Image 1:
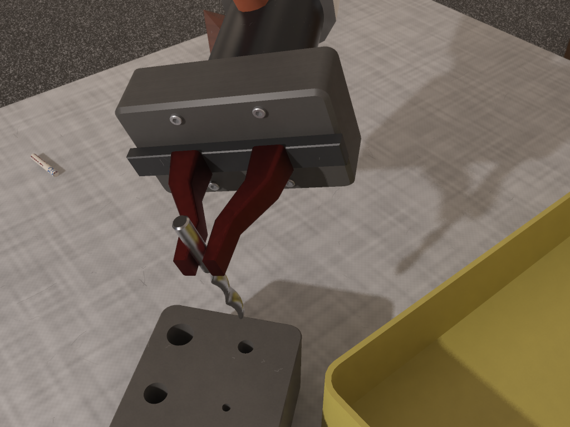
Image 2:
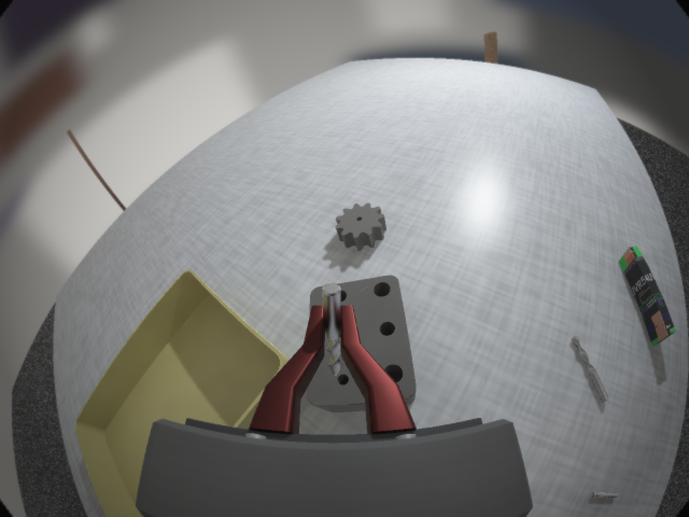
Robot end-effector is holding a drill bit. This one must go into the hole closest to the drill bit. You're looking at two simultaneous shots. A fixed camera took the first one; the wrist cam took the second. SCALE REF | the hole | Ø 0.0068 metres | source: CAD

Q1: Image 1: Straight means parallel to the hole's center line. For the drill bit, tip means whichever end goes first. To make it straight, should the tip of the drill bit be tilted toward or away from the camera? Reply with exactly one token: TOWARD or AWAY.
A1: TOWARD
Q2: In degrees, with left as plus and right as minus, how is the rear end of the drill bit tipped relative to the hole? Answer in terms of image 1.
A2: +17.0°
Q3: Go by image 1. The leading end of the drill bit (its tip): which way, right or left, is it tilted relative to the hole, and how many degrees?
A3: Right, 17.0°
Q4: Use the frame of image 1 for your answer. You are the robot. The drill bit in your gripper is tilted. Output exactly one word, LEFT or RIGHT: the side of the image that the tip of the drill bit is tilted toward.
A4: RIGHT
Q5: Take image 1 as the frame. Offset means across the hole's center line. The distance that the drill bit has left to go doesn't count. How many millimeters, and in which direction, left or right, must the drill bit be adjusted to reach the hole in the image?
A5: 0.8 mm, right
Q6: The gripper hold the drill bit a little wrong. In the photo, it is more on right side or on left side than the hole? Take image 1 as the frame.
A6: Left side
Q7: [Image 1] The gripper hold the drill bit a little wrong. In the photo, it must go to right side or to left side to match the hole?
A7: Right side
